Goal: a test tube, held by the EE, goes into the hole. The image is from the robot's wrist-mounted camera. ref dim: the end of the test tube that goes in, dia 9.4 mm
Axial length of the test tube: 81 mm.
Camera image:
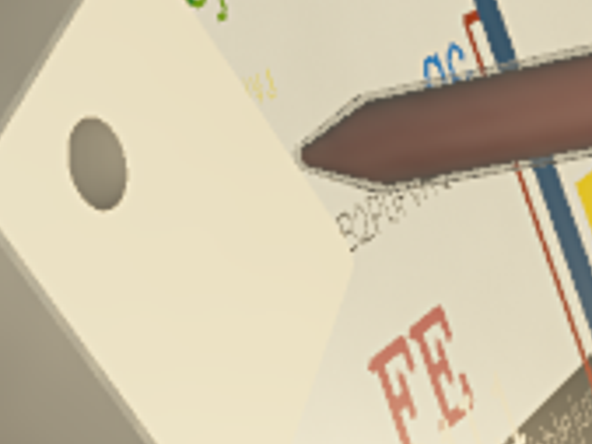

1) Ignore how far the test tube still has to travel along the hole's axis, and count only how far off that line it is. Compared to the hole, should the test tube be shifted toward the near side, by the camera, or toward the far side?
Toward the far side, 3 mm.

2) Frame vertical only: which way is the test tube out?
Toward the bottom

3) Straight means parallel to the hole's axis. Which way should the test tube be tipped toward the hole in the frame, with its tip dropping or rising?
dropping

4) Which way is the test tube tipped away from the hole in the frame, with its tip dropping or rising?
rising

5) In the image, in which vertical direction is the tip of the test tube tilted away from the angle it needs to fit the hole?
Up

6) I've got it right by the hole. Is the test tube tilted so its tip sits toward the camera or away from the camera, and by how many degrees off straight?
Tip away from the camera, 2°
